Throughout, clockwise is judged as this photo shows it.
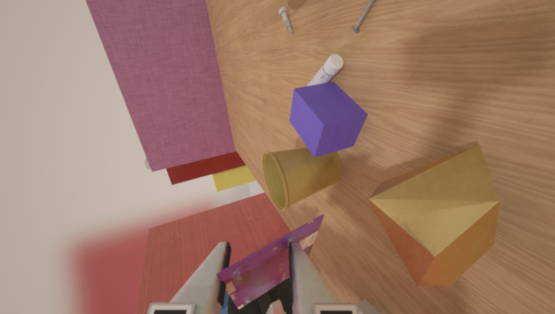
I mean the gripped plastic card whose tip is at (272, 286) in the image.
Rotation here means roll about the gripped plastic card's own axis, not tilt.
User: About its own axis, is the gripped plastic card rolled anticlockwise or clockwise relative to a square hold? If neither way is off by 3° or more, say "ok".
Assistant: anticlockwise
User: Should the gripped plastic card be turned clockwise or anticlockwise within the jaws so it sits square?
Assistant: clockwise
